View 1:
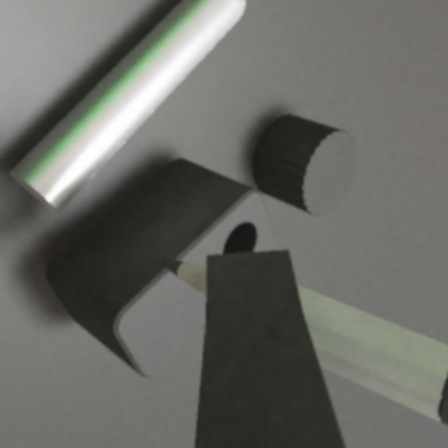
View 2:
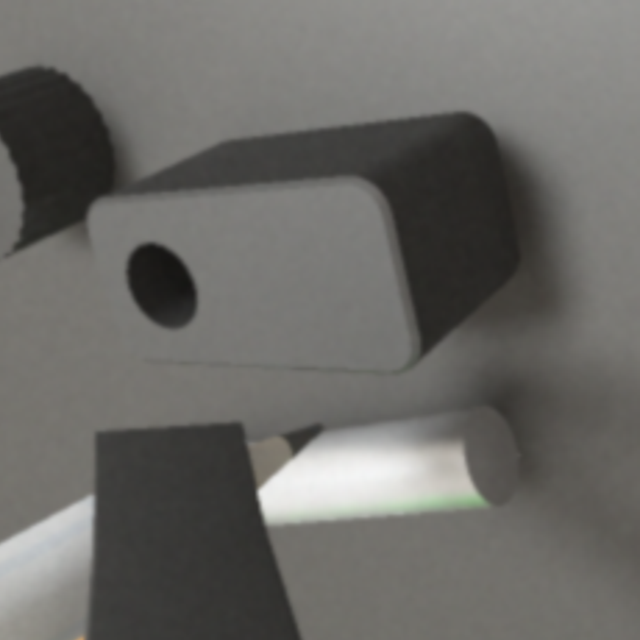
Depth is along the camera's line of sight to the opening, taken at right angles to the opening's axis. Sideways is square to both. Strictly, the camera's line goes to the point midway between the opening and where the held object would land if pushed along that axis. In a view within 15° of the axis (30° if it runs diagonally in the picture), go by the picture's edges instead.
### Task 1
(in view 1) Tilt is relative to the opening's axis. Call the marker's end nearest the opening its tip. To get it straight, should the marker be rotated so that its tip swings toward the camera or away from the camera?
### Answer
Away from the camera

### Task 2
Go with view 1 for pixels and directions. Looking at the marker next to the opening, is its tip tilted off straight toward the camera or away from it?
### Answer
Its tip is tilted off toward the camera.

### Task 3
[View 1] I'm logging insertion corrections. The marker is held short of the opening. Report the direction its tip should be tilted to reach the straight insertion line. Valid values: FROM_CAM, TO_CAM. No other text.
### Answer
FROM_CAM

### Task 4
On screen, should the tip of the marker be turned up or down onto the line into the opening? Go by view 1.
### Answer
up

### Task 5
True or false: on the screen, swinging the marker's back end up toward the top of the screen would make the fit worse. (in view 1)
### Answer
True

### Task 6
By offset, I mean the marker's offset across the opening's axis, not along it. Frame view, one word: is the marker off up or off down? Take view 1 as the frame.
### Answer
down

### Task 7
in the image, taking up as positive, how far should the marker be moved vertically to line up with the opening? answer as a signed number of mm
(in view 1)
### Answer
+16.8 mm

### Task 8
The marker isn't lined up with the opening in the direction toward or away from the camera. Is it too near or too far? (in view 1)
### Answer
Too near

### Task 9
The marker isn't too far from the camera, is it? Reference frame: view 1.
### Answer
No, it isn't.

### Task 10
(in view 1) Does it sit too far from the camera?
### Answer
No.
